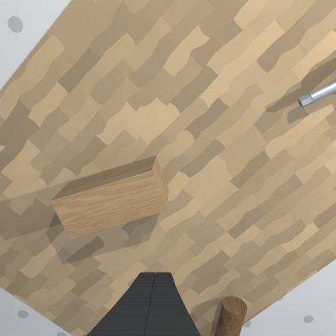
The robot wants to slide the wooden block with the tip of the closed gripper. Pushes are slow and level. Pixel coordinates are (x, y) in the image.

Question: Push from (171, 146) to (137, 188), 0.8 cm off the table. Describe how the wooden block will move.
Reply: It slides, and turns clockwise by about 30° (seen from above).
